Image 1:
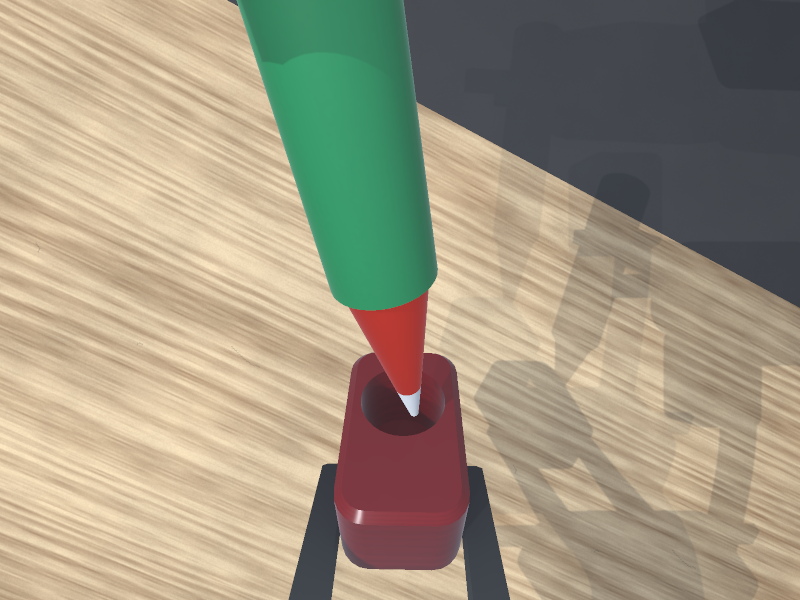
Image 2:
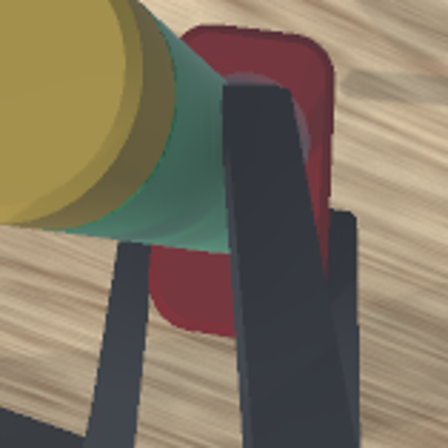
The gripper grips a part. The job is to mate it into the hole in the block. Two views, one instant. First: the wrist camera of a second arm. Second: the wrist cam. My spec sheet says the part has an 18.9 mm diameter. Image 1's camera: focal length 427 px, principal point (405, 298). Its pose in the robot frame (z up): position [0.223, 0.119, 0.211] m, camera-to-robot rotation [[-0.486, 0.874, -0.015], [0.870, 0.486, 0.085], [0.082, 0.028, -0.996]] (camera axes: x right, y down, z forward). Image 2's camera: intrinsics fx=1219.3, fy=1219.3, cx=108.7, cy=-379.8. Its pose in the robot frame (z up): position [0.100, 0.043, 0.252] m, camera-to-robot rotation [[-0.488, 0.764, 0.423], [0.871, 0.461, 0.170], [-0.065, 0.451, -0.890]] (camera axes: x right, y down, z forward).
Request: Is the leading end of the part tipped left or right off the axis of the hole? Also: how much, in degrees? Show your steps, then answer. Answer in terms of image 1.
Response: Leading end at (414, 412)
50 mm back along its center line: (370, 215)
If it were straight, that would be at (423, 213)
The difference has a component of 53.0 px left
At about 6.38 px/mm, that's 53.0 / 6.38 = 8.3 mm
Its tail end leans asin(8.3 / 50) = 10° that way, so its leading end points right
Answer: 10° right

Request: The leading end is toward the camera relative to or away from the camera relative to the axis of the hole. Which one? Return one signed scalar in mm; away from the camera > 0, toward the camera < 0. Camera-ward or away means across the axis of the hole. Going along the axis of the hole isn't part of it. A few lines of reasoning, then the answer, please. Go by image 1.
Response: Leading end at (414, 412), hole at (403, 399)
Gap along the axis ≈ 5.8 mm
Pushed straight in, it lands at (413, 428)
Its miss has a component of 28.3 px toward the camera
Scale that way ≈ 3.4 px/mm
Offset = 28.3 / 3.4 = 8.3 mm
Answer: -8.3
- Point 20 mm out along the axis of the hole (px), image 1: (404, 342)
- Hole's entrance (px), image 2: (246, 138)
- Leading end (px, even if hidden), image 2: (259, 193)
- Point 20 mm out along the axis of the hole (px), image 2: (250, 128)
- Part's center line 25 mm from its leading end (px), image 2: (237, 182)
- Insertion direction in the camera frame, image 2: [0.07, 0.45, 0.89]
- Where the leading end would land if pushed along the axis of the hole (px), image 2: (258, 194)
